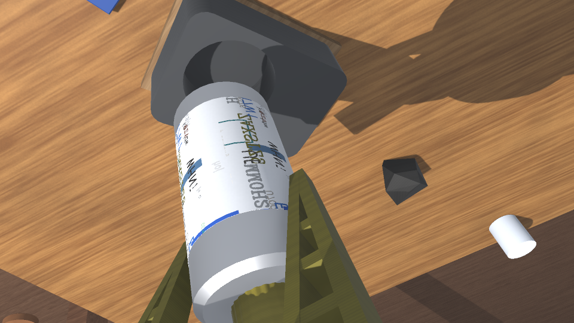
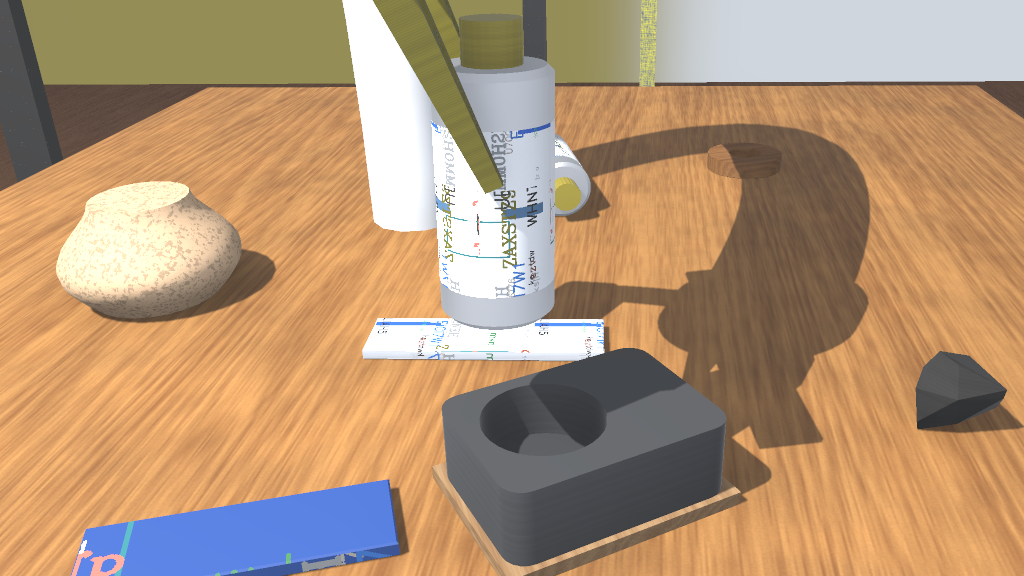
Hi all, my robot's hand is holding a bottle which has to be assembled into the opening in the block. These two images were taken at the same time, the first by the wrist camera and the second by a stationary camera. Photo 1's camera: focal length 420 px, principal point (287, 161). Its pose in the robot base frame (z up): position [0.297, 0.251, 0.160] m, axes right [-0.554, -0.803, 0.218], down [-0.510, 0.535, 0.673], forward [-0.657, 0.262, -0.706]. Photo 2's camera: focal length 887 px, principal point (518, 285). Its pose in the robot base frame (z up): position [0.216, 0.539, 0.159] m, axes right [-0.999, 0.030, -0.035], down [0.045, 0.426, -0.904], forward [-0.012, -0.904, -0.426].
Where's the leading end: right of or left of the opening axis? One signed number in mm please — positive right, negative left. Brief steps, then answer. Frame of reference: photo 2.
Leading end at (498, 307), opening at (543, 417)
Gap along the axis ≈ 39.4 mm
Pushed straight in, it lands at (503, 418)
Its miss has a component of 39.6 px left
Scale that way ≈ 3.13 px/mm
Offset = 39.6 / 3.13 = 12.7 mm
Final answer: -12.7

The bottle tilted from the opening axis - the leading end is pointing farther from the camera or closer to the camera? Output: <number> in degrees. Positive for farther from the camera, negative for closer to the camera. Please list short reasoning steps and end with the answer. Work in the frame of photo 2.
Leading end at (498, 307)
50 mm back along its center line: (494, 144)
If it were straight, that would be at (490, 146)
The difference has a component of 1.5 px farther from the camera
At about 1.02 px/mm, that's 1.5 / 1.02 = 1.5 mm
Its tail end leans asin(1.5 / 50) = 2° that way, so its leading end points closer to the camera
Final answer: -2

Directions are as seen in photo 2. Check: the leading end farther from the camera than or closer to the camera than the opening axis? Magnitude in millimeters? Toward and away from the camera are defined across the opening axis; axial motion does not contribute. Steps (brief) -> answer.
Photo 2: leading end at (498, 307), opening at (543, 417)
Photo 1: leading end at (222, 119), opening at (230, 83)
Let g be the gap along the axis, d the offset away from photo 2's camera, and s the offset to the right in photo 2
s ≈ -12.7 mm
In photo 2 it looks 32.9 mm out along the axis: 0.83 g + 0.56 d + 0.01 s = 32.9
In photo 1 it looks -5.6 mm across the axis (right is positive): 0.88 d + 0.48 s = -5.6
Solving: g = 39.4 mm, d = 0.6 mm
Final answer: Farther, 0.6 mm
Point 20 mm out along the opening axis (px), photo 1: (236, 109)
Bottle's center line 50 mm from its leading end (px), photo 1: (248, 229)
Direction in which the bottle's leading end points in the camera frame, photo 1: [-0.25, -0.67, 0.70]
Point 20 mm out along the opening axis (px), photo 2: (541, 363)
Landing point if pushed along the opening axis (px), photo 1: (212, 63)
